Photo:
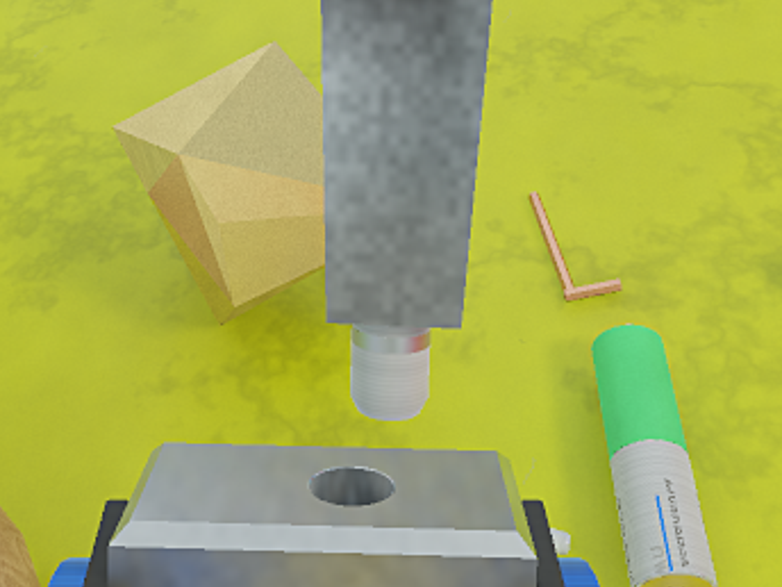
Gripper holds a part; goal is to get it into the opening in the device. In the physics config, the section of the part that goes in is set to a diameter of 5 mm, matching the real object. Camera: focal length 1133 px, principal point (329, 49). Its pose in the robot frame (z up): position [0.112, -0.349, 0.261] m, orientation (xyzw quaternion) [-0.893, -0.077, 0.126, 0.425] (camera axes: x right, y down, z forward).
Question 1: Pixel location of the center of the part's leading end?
(388, 407)
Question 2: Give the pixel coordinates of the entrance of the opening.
(351, 485)
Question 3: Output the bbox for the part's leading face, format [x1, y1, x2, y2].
[356, 395, 420, 420]
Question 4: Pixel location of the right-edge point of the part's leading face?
(420, 409)
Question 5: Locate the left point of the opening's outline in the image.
(309, 484)
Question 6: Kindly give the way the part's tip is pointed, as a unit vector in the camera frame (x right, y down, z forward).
[-0.03, 1.00, 0.08]
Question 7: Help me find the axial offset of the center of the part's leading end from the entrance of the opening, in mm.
6.6 mm
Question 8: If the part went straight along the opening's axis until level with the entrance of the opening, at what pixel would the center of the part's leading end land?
(387, 507)
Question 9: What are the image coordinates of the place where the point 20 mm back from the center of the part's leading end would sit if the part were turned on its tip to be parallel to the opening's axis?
(392, 98)
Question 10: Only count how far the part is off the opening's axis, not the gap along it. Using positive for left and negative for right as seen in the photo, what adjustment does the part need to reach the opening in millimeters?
+2.4 mm
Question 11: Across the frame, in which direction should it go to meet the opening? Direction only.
left
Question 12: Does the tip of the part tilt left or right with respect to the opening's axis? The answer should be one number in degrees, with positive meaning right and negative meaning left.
-1
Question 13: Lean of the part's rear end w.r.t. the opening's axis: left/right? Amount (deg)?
Right, 1 degree
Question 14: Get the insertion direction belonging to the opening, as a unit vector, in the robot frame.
[0.00, -0.57, -0.82]
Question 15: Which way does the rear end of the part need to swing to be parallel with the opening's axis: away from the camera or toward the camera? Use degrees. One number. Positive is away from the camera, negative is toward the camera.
0
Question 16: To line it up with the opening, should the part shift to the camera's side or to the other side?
the other side
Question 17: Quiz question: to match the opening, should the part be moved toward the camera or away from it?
Away from it
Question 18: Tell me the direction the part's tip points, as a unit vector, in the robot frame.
[-0.02, -0.57, -0.82]
